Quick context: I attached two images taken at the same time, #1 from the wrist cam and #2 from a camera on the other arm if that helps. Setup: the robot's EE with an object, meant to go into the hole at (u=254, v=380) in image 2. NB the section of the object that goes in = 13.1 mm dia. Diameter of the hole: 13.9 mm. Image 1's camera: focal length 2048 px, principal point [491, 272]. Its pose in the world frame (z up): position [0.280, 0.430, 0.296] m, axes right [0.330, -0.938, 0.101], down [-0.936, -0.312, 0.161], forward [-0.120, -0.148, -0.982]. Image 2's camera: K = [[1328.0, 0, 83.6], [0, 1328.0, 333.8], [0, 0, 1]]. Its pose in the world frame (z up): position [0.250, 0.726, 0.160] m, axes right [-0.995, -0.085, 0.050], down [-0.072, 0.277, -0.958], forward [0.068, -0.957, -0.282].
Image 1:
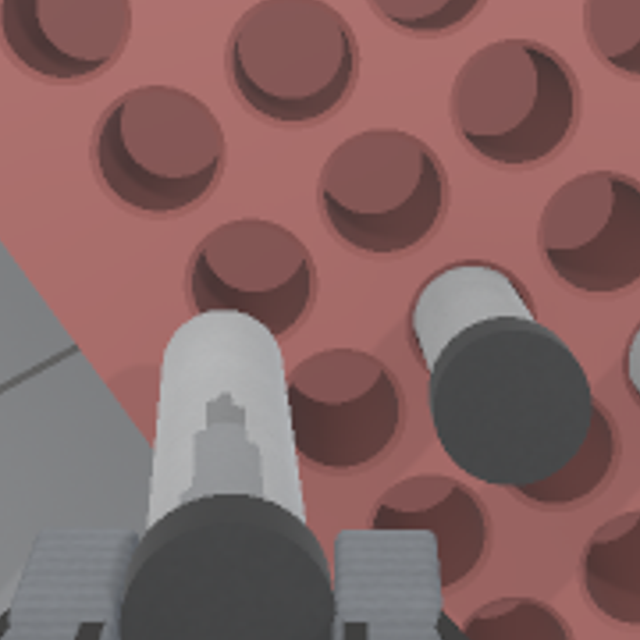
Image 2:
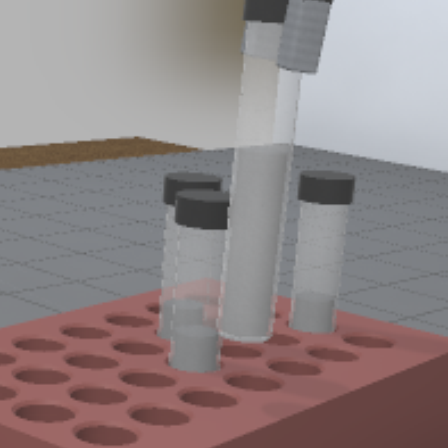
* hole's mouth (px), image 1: [341, 412]
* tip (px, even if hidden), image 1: [222, 366]
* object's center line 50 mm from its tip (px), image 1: [226, 503]
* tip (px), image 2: [243, 336]
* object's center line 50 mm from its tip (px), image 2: [266, 123]
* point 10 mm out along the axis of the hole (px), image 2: [257, 342]
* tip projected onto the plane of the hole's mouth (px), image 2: [238, 399]
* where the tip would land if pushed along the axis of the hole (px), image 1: [226, 338]
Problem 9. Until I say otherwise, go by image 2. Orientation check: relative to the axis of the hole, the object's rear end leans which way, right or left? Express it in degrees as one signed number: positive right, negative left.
1
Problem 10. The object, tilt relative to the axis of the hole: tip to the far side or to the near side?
near side
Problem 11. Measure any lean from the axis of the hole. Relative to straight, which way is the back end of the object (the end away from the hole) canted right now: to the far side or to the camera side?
Far side
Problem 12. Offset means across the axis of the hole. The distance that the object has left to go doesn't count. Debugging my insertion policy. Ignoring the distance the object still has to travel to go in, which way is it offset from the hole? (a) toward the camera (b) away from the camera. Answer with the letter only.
a
